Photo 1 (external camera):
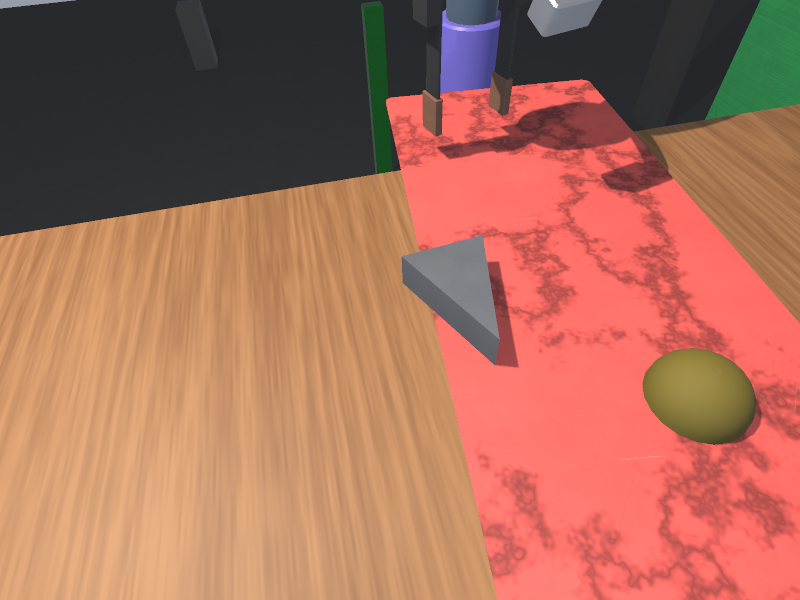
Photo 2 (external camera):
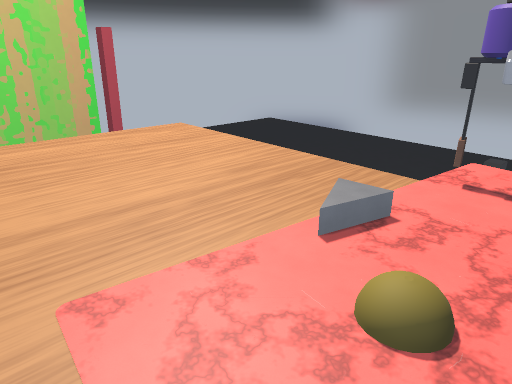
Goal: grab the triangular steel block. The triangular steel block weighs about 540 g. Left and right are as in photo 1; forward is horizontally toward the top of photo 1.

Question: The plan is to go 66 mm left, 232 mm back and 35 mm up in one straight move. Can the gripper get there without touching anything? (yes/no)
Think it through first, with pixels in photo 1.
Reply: Path of the gripper's tip: [465, 119] to [389, 273]
Height above the table: 25 mm to 60 mm
Nothing is in the way.
Answer: yes
